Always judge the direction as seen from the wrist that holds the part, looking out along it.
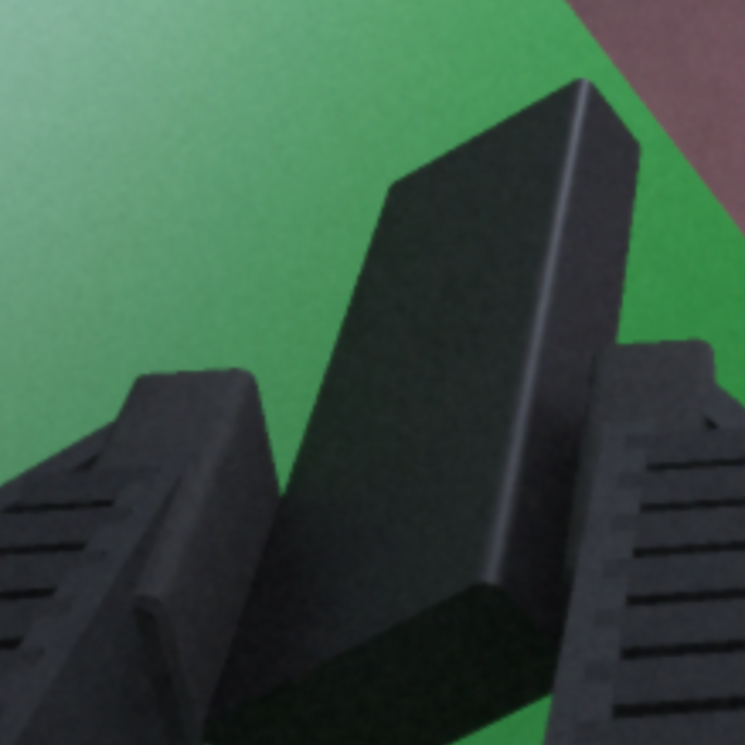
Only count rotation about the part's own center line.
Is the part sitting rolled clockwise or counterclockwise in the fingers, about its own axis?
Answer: counterclockwise
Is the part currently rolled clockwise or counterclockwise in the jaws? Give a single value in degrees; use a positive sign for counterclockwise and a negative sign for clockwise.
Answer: 29
